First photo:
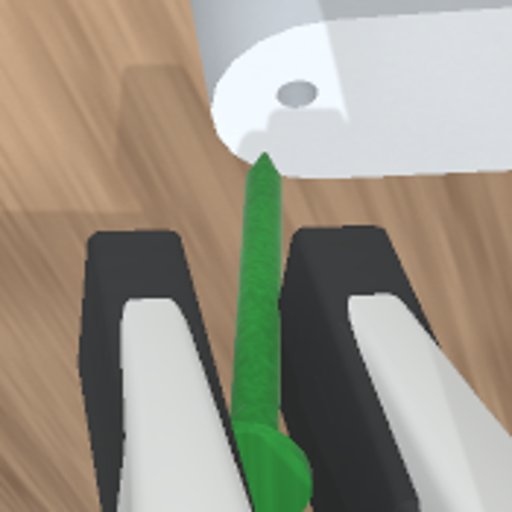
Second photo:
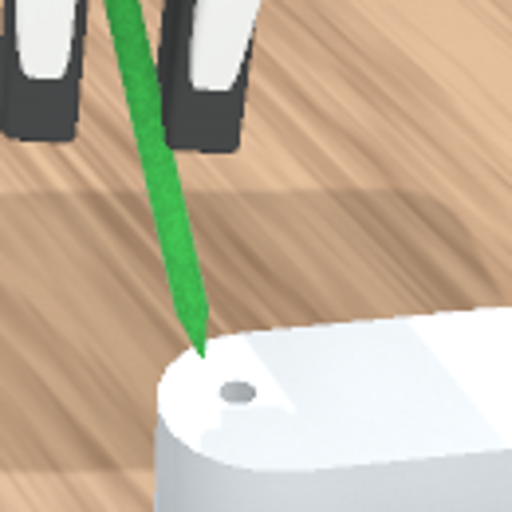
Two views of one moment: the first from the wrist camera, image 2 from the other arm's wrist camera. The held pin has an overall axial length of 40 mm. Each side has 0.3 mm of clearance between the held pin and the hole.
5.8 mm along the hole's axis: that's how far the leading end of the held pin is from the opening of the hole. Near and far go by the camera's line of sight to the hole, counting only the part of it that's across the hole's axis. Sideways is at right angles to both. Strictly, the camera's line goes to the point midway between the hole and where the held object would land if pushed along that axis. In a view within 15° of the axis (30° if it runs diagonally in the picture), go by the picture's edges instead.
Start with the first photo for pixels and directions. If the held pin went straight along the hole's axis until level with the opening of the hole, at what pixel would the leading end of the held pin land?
(254, 107)
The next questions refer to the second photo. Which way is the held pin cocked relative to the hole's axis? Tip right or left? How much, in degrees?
Right, 15°
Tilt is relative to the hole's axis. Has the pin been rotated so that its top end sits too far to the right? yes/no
no
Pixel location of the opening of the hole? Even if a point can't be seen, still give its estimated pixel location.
(237, 392)
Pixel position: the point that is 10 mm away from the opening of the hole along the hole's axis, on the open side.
(242, 307)
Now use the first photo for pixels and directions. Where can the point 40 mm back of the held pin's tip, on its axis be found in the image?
(252, 474)
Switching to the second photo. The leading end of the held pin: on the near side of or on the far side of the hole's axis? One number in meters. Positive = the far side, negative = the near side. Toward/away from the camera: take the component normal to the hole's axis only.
-0.0025
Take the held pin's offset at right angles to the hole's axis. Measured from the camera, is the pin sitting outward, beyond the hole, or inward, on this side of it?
Inward
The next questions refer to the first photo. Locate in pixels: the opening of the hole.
(297, 94)
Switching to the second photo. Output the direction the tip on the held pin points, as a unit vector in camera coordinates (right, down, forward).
[0.22, 0.87, 0.43]
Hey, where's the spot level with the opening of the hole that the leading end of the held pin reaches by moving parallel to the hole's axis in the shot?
(200, 406)
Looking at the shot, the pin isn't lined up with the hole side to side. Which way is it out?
Left
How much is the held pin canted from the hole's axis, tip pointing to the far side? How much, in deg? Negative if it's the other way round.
-17
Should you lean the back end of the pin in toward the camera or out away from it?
toward
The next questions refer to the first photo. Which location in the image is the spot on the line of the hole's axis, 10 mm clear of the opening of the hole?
(319, 177)
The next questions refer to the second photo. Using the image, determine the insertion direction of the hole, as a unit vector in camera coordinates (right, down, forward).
[-0.02, 0.71, 0.70]
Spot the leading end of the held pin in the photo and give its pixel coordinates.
(202, 357)
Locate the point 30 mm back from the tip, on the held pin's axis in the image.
(132, 47)
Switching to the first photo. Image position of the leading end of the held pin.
(264, 154)
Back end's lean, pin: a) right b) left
b
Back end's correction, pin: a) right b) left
a
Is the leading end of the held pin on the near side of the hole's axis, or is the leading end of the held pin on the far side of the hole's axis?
Far side
